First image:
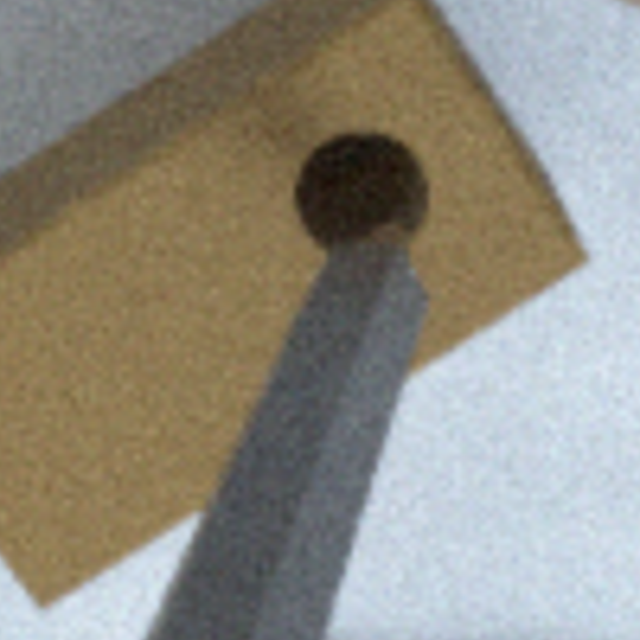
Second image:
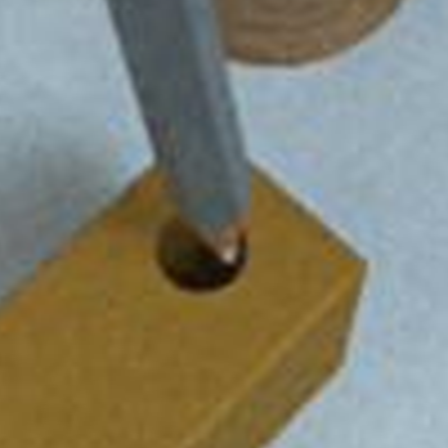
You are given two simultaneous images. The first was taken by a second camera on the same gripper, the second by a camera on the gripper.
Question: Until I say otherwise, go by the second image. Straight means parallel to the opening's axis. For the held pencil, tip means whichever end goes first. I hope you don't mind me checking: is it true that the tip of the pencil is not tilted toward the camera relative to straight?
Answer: Yes
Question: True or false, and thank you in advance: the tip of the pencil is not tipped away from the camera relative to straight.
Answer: False
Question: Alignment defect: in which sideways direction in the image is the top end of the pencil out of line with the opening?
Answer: Left
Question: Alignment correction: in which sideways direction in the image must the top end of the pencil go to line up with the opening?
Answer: Right
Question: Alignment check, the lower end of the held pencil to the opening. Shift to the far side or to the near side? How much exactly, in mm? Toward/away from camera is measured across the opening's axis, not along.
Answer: far side, 1 mm
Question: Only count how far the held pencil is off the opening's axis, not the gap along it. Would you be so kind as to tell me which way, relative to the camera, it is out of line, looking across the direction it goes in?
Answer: Toward the camera
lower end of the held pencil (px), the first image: [394, 227]
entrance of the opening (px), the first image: [362, 196]
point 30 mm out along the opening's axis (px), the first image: [384, 298]
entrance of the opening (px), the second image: [202, 249]
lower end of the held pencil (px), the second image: [228, 257]
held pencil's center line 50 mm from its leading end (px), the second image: [180, 79]
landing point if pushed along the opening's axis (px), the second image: [227, 262]
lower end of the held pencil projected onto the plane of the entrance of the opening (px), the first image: [393, 222]
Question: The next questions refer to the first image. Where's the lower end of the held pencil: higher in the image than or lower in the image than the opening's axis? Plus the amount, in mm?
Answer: lower, 2 mm
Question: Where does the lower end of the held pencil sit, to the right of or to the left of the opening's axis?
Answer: right
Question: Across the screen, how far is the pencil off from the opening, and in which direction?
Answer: 3 mm to the right
